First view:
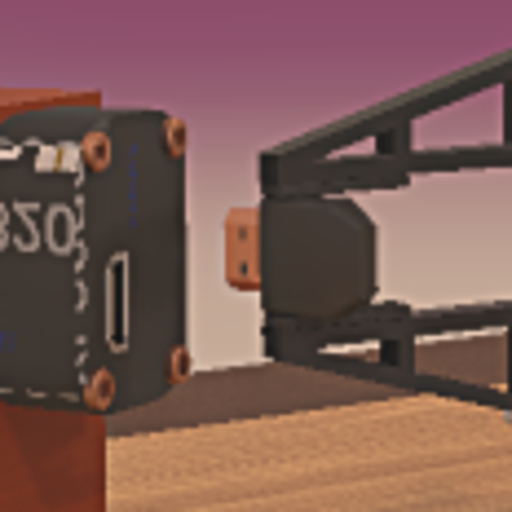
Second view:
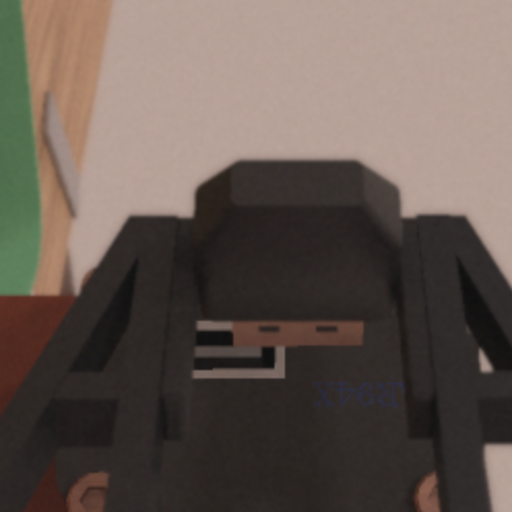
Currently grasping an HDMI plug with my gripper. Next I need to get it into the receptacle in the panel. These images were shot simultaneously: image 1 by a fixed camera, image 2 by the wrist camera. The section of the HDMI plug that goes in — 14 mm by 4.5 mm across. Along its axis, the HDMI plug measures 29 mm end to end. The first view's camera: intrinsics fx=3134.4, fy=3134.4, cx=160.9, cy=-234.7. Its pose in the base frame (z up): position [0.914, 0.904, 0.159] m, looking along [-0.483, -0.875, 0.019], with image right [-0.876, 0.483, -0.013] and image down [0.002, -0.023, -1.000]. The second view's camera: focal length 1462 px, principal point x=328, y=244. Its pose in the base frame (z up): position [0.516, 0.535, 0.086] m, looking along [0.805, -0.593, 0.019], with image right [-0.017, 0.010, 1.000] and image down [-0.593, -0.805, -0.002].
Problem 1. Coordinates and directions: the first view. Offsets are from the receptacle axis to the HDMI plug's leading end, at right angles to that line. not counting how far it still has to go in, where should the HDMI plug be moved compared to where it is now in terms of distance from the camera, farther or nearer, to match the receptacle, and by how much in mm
nearer, 3 mm
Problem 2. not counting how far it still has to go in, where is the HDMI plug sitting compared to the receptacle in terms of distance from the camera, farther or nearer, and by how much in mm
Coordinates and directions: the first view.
farther, 3 mm
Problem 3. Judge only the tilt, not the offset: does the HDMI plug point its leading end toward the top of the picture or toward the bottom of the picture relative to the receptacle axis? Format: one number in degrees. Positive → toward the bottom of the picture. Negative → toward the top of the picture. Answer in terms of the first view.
-1
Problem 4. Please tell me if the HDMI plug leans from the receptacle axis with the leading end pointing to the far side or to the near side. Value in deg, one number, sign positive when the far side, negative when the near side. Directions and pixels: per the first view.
8
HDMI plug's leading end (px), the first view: x=231, y=248
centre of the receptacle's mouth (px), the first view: x=116, y=303
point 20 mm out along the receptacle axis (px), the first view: x=215, y=311
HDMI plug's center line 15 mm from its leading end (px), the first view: x=301, y=255
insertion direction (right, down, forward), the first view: [-0.86, 0.02, 0.51]
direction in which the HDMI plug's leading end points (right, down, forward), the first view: [-0.78, 0.02, 0.63]
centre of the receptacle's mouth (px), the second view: x=216, y=349
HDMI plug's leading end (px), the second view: x=297, y=328
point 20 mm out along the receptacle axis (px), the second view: x=206, y=291
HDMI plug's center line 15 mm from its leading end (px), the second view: x=297, y=259
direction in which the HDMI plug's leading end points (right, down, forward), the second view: [-0.02, 0.52, 0.85]
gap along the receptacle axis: 2.1 cm
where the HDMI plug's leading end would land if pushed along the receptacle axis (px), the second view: x=298, y=385
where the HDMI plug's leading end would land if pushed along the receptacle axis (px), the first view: x=129, y=241
